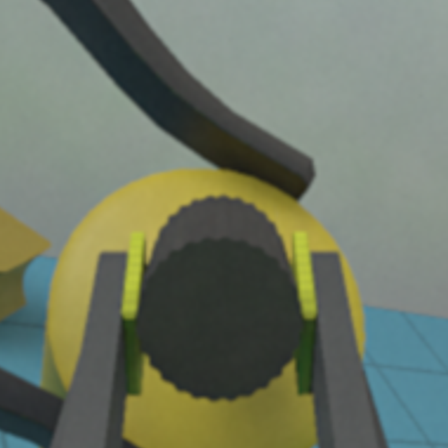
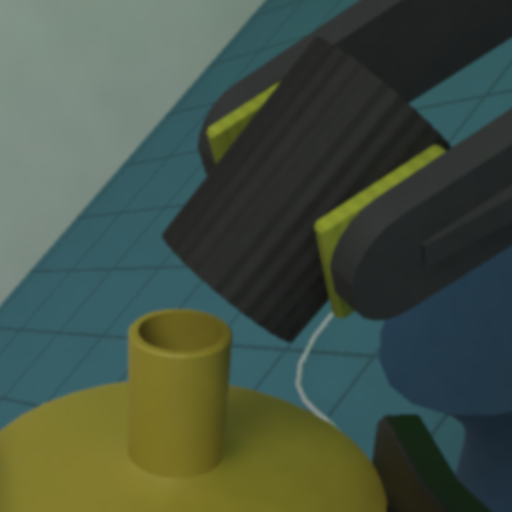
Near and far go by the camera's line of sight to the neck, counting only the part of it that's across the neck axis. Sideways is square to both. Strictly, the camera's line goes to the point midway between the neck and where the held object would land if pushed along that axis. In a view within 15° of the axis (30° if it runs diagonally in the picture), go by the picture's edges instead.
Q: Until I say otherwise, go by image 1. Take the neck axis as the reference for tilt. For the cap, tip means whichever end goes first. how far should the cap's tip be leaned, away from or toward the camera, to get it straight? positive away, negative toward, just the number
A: -39°
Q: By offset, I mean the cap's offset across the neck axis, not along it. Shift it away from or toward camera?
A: Away
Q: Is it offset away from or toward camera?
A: Toward
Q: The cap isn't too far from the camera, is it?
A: No, it isn't.
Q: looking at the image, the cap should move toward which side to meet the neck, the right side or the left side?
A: the right side
